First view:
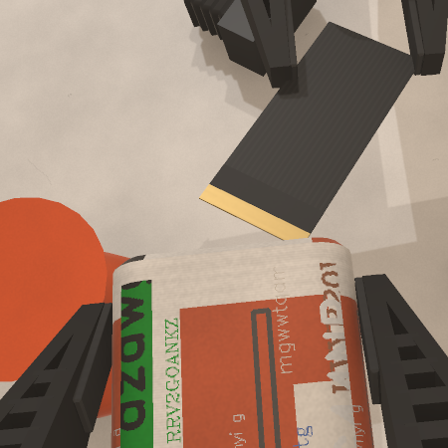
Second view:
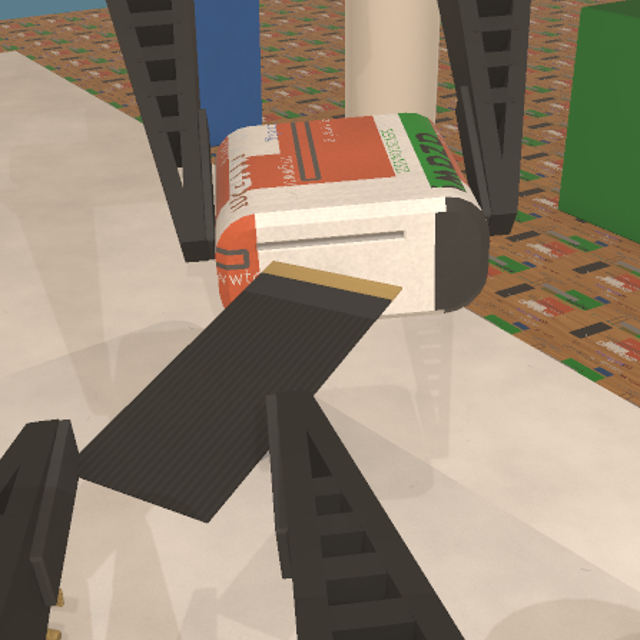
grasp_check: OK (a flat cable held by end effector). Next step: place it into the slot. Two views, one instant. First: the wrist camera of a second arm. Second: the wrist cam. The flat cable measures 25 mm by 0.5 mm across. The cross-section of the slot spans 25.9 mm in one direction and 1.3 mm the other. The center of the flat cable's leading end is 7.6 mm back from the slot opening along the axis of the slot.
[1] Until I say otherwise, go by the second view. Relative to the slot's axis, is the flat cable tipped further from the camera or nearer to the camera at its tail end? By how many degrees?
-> further, 1°
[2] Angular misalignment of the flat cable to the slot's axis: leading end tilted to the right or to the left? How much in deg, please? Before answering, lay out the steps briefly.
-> Leading end at (335, 274)
50 mm back along its center line: (166, 458)
If it were straight, that would be at (373, 449)
The difference has a component of 209.7 px to the left
At about 7.37 px/mm, that's 209.7 / 7.37 = 28.5 mm
Its tail end leans asin(28.5 / 50) = 35° that way, so its leading end points to the right
Answer: right, 35°
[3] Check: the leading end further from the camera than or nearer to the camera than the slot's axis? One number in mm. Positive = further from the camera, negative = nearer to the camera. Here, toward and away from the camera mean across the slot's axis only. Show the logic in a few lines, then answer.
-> The second view: leading end at (335, 274), slot at (330, 241)
The first view: leading end at (249, 223), slot at (250, 251)
Let g be the gap along the axis, d the offset away from the second view's camera, and s the offset to the right in the second view
s ≈ -0.3 mm
In the second view it looks 5.6 mm out along the axis: 0.44 g + 0.9 d = 5.6
In the first view it looks 5.9 mm out along the axis: 0.92 g - 0.4 d + 0.02 s = 5.9
Solving: g = 7.5 mm, d = 2.5 mm
Answer: +2.5
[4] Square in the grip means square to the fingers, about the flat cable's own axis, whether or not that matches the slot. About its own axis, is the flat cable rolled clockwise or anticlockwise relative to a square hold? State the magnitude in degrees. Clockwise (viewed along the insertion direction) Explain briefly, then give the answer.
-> Across its leading end, its midline runs from (276, 262) to (399, 287)
Square in the fingers, that would run from (275, 260) to (399, 289)
So it's rolled about 2° anticlockwise
Answer: anticlockwise, 2°
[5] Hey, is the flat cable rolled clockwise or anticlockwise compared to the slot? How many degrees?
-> anticlockwise, 2°
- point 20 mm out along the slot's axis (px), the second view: (342, 295)
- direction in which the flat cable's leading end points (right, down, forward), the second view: [0.51, -0.57, 0.64]
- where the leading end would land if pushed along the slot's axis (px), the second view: (331, 254)
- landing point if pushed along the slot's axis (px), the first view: (251, 256)
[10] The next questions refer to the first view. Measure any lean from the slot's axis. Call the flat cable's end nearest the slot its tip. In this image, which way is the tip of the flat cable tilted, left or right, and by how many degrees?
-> Left, 35 degrees
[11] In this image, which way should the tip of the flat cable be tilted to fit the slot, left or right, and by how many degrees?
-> Right, 35 degrees
